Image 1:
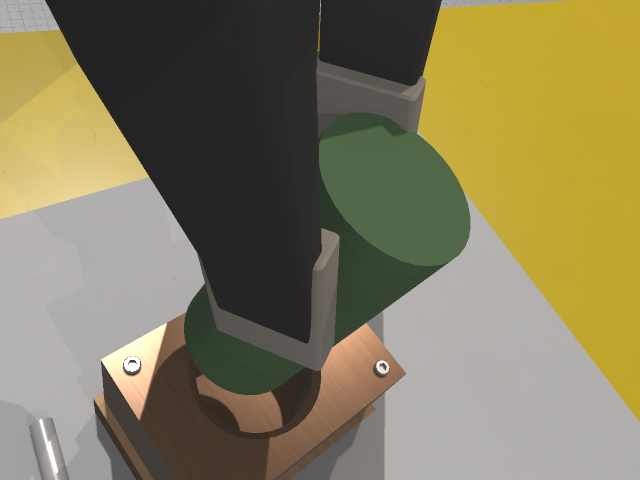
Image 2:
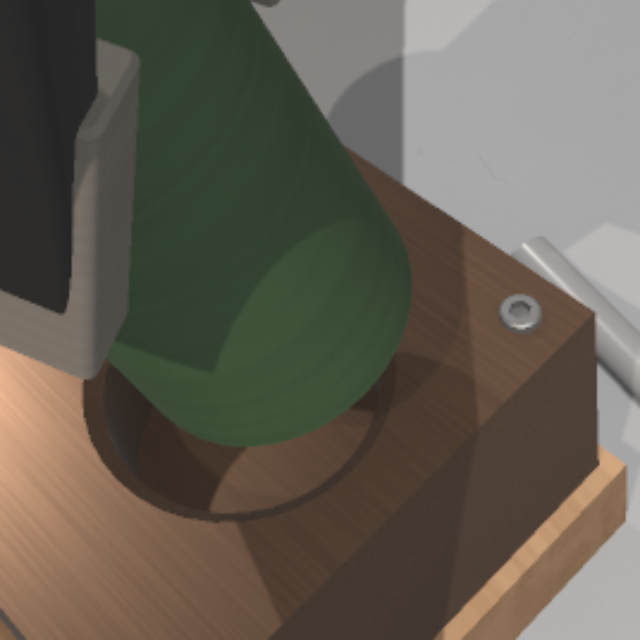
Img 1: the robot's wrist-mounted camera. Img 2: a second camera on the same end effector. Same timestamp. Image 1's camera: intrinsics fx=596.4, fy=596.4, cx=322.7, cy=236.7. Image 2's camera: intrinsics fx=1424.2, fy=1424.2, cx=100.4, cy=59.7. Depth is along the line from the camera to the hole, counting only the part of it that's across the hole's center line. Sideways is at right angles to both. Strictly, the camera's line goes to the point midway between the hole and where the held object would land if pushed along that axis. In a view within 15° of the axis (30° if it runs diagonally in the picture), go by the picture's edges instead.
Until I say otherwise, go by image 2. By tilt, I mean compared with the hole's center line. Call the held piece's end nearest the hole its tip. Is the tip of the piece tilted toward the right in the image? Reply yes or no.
yes
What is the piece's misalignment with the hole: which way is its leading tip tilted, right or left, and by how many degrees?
Right, 13.4 degrees
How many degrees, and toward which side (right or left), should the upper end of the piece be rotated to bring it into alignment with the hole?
13.4° to the right
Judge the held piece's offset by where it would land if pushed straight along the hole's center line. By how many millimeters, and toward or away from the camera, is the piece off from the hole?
4.2 mm toward the camera.
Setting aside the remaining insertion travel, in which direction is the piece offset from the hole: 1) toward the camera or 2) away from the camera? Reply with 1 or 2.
1
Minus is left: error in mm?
5.6 mm
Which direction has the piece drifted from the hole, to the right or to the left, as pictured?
It has drifted to the right.
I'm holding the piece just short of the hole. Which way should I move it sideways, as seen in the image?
Left.
